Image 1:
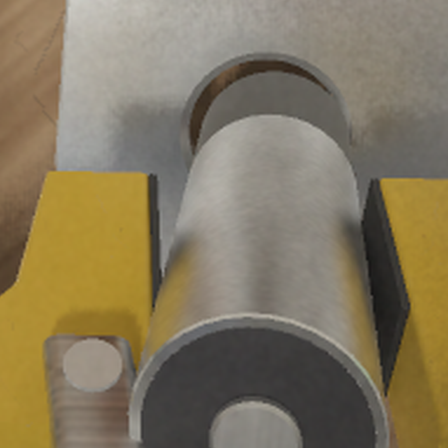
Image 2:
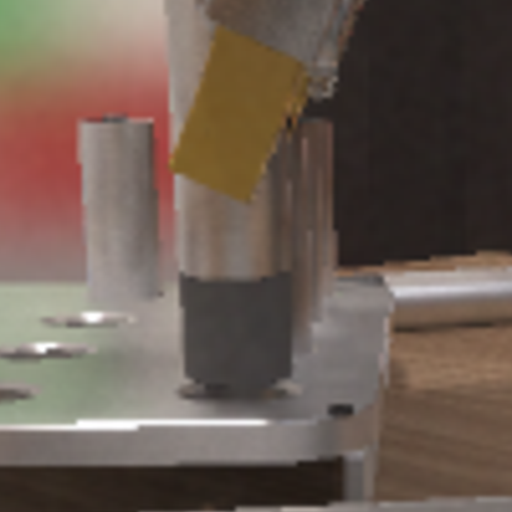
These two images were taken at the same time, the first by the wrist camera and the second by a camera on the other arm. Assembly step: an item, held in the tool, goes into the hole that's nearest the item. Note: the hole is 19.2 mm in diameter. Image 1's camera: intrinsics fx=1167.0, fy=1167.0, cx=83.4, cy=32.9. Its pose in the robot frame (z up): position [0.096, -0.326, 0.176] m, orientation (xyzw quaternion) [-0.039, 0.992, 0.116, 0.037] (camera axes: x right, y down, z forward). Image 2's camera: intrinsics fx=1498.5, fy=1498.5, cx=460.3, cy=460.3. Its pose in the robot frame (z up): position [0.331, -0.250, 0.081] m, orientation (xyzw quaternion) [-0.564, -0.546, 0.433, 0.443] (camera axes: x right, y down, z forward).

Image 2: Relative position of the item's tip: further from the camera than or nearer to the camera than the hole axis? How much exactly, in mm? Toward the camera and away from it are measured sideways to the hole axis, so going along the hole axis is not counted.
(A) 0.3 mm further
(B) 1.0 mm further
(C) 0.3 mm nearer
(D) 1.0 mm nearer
B
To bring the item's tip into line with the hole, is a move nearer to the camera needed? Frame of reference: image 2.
Yes
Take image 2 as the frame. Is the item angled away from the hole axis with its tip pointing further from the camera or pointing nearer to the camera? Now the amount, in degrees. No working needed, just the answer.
Further, 6 degrees
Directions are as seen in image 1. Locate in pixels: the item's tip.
[274, 142]
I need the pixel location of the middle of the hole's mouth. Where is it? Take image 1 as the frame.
[265, 135]
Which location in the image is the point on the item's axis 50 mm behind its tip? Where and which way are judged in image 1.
[262, 334]
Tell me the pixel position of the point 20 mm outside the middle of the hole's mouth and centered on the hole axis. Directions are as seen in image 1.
[278, 192]
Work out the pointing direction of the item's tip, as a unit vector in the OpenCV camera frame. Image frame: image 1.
[0.18, -0.23, 0.96]
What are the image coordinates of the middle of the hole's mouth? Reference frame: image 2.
[239, 390]
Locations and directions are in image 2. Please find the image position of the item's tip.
[239, 374]
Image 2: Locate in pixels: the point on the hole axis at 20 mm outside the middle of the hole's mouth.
[234, 271]
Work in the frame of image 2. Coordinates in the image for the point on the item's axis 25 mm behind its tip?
[233, 226]
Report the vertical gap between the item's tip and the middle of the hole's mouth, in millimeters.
2.6 mm
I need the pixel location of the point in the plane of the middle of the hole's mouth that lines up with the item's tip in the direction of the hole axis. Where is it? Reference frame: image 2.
[239, 389]
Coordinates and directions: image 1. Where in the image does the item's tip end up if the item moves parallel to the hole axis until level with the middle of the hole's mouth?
[273, 135]
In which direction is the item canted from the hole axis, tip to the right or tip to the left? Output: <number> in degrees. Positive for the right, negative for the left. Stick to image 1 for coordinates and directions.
5
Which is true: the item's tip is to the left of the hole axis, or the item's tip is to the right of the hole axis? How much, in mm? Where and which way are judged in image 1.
Right, 0.9 mm
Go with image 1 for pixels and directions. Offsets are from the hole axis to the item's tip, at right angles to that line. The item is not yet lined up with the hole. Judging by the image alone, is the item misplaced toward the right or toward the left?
Toward the right
